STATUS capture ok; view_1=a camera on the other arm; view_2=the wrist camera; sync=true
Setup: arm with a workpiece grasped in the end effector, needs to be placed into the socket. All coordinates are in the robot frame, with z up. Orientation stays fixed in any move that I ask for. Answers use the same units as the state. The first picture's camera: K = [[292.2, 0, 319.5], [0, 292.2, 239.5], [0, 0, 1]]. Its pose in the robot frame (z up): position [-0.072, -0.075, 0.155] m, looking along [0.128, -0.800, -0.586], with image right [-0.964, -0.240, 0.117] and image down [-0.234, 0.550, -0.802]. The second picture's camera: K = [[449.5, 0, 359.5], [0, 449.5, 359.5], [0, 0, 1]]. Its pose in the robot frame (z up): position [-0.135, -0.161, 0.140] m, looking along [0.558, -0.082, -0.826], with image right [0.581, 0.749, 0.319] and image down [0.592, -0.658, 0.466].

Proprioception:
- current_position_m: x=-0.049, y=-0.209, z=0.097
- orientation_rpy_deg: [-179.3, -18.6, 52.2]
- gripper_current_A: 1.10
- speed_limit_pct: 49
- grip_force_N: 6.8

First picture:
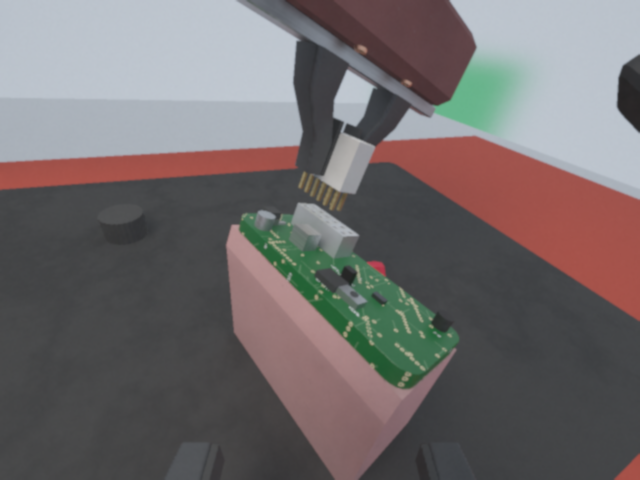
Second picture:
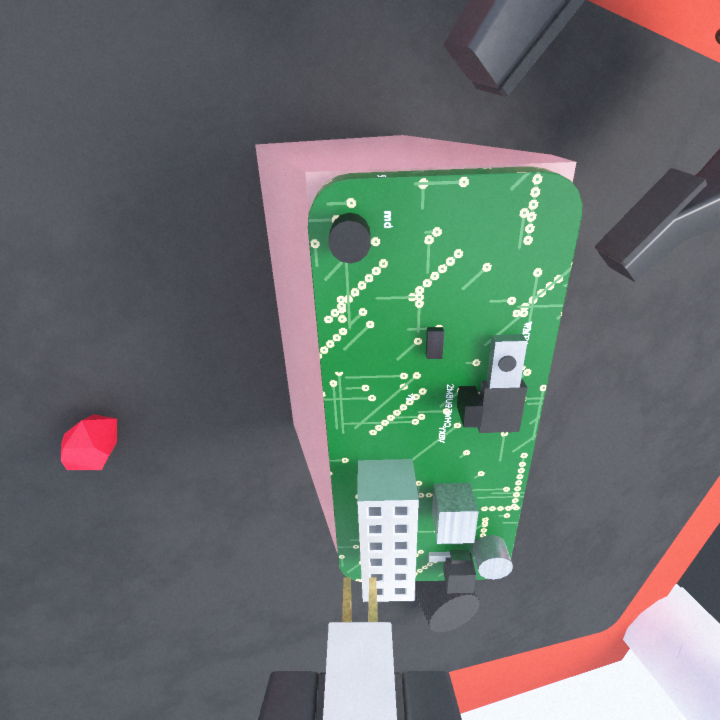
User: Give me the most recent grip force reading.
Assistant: 6.8 N
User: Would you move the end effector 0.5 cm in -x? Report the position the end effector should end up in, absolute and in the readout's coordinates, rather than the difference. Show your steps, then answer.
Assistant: Now at x=-0.049, y=-0.209, z=0.097
Move by x=-0.005, y=0.000, z=0.000
x: -0.049 - 0.005 = -0.054
y: -0.209 + 0.000 = -0.209
z: 0.097 + 0.000 = 0.097
Answer: x=-0.054, y=-0.209, z=0.097
